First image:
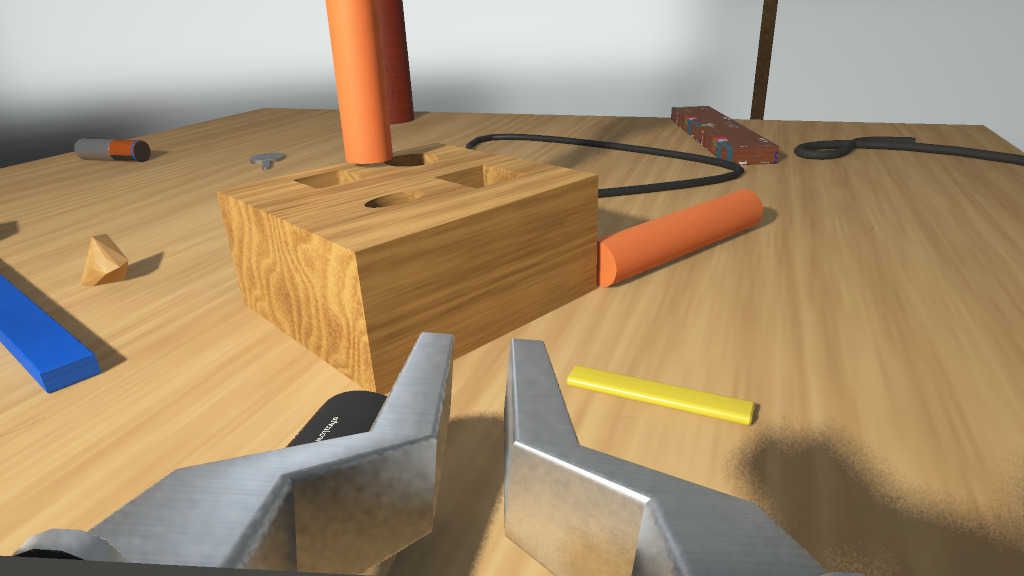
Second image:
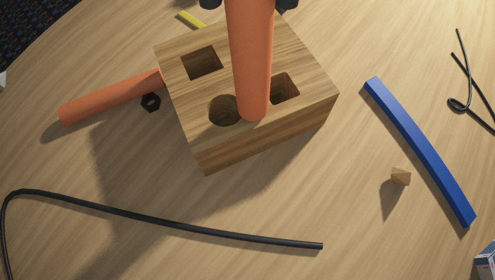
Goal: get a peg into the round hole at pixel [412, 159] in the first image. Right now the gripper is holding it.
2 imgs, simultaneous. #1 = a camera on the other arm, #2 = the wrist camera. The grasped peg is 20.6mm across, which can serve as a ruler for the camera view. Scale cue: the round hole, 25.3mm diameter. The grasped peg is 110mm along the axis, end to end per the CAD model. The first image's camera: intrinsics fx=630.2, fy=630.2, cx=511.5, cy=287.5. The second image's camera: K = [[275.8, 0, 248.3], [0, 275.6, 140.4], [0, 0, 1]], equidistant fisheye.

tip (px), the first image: (369, 158)
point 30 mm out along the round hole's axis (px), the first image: (404, 91)
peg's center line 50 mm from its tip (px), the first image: (356, 37)
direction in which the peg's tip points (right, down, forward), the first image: [0.02, 0.91, 0.41]
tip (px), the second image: (253, 107)
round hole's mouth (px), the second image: (225, 109)
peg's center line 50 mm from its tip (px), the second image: (251, 57)
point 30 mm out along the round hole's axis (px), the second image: (220, 84)
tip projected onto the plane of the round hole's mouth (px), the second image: (253, 109)
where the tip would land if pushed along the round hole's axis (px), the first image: (370, 164)
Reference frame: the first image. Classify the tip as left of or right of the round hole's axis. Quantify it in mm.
left, 18.5 mm
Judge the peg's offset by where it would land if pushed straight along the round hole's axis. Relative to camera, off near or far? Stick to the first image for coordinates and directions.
Near
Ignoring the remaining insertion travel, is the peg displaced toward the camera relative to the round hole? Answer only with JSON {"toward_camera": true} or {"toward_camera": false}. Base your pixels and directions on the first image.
{"toward_camera": true}
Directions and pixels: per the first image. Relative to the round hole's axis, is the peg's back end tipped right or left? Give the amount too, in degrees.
right, 1.1 deg
